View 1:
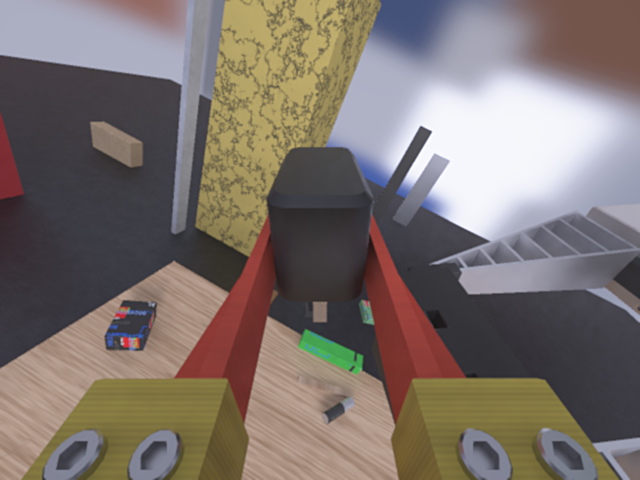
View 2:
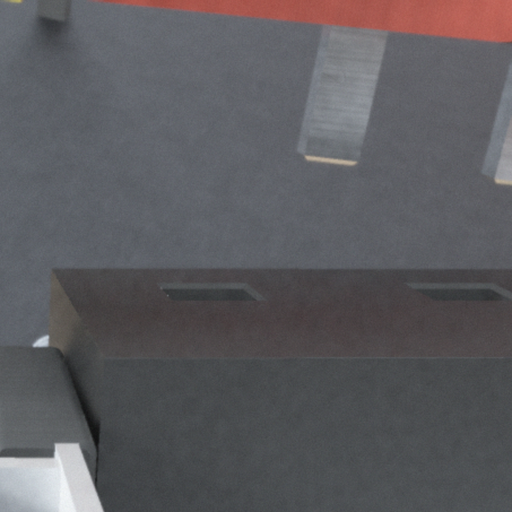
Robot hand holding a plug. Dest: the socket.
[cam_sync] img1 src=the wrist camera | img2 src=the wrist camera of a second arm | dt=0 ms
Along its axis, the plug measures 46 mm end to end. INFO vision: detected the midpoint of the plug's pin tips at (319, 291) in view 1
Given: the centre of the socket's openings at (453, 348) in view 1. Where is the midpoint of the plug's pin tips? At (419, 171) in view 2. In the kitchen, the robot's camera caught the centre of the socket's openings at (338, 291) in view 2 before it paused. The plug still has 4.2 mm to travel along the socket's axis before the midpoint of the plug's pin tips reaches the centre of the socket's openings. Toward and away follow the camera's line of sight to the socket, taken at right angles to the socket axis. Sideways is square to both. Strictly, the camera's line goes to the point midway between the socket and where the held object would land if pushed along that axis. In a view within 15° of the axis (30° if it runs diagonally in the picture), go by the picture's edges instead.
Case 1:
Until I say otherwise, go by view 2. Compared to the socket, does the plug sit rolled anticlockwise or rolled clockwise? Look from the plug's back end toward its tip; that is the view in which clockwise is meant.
clockwise

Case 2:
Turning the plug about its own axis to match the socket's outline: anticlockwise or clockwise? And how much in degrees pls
anticlockwise, 8°

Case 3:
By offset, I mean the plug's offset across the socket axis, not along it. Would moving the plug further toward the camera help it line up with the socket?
Yes

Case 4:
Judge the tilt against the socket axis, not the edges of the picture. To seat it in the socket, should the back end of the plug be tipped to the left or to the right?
left

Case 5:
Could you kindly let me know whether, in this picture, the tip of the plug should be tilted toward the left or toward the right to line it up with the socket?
The tip should be tilted toward the right.

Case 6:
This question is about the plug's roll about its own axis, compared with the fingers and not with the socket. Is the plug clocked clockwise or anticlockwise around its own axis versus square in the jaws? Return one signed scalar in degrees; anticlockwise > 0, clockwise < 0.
0
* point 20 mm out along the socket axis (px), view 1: (478, 309)
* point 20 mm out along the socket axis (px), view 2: (368, 50)
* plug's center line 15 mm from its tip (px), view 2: (451, 42)
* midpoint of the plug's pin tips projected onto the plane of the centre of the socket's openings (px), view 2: (414, 206)
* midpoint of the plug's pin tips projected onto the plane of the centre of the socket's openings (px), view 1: (320, 298)

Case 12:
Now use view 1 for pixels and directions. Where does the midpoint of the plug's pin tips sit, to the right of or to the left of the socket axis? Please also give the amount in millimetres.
left, 46.0 mm

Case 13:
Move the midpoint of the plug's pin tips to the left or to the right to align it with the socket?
right
